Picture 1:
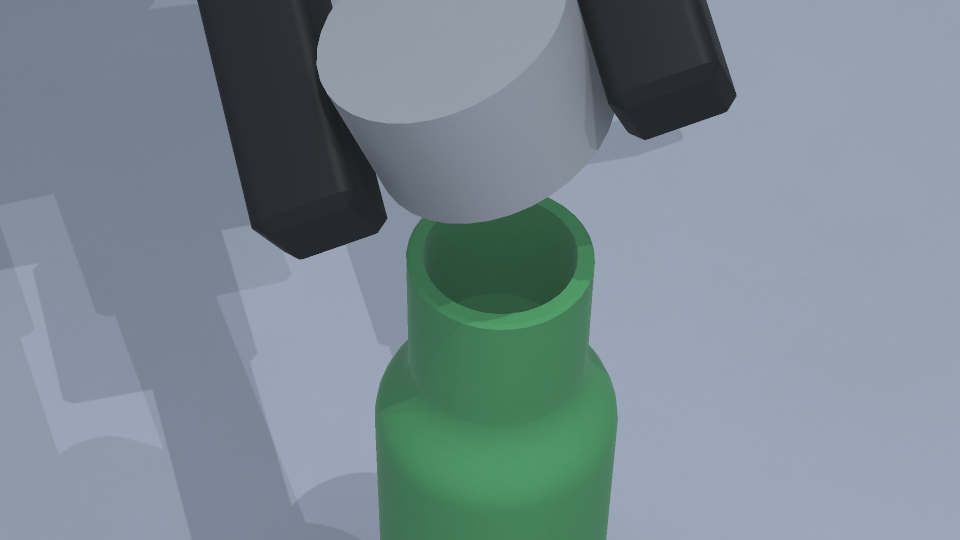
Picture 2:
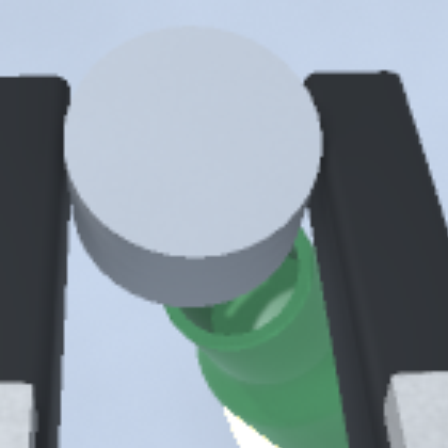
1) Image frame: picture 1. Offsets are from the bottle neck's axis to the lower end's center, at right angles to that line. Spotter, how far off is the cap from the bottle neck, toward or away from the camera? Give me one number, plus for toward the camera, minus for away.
+1.1 mm
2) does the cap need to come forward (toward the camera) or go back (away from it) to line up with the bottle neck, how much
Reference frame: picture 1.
back, 1.1 mm
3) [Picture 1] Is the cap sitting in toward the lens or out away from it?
in
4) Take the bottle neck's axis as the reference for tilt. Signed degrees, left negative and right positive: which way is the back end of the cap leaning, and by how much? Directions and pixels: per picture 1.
-21°
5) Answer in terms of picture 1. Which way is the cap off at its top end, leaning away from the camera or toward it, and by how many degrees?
Toward the camera, 2°
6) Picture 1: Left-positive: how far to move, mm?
-0.8 mm
